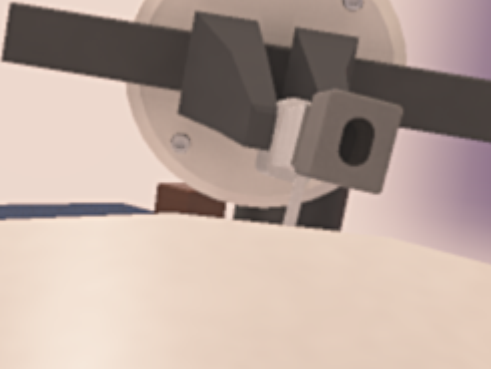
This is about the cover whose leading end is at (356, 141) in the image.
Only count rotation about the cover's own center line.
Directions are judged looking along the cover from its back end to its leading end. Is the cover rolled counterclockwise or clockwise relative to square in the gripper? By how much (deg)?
Counterclockwise, 5 degrees

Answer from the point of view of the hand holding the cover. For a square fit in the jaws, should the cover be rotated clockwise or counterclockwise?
Clockwise

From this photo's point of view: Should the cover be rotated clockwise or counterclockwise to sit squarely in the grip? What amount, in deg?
Counterclockwise, 5 degrees
